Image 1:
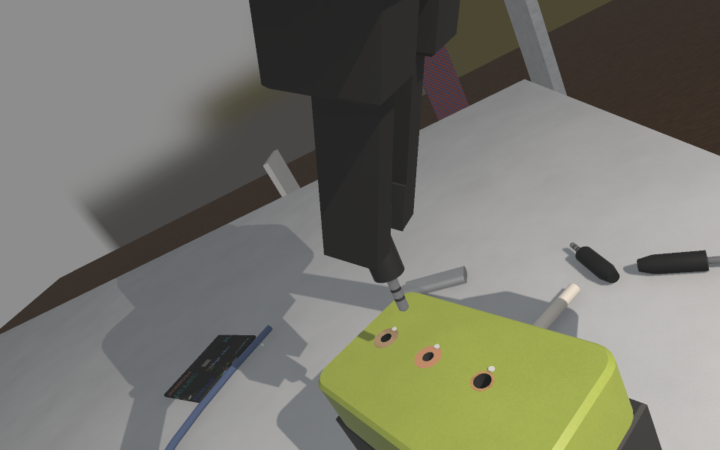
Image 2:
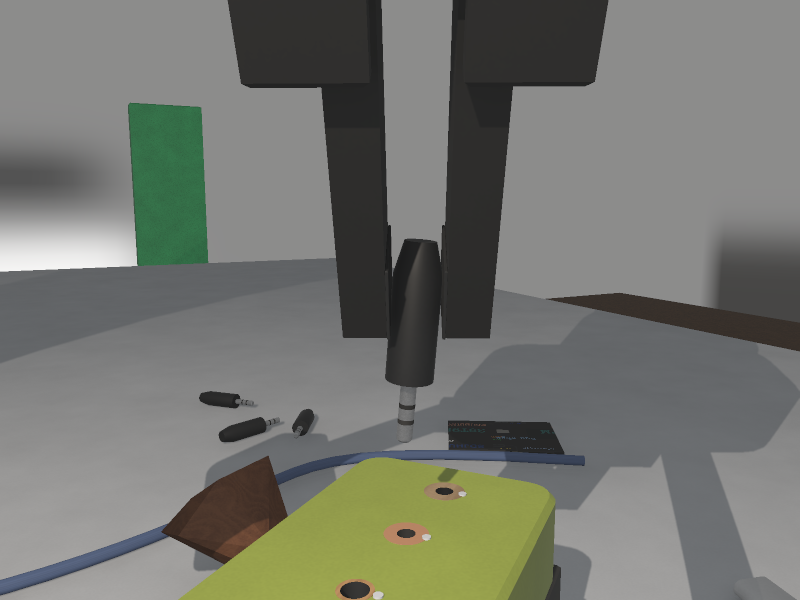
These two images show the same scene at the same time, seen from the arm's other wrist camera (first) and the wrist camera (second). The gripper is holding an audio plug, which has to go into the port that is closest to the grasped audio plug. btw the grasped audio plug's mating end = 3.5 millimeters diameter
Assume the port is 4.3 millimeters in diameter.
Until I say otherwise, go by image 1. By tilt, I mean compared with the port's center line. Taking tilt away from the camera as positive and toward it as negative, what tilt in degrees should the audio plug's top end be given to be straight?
-2°
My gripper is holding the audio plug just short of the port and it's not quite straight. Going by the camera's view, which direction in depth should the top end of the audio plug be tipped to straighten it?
Toward the camera
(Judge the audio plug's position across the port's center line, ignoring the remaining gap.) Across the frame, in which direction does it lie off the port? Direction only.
right
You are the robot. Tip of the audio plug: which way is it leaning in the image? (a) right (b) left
b
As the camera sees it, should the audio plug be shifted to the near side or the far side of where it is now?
the far side
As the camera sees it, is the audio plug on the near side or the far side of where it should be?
the near side
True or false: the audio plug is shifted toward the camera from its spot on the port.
True
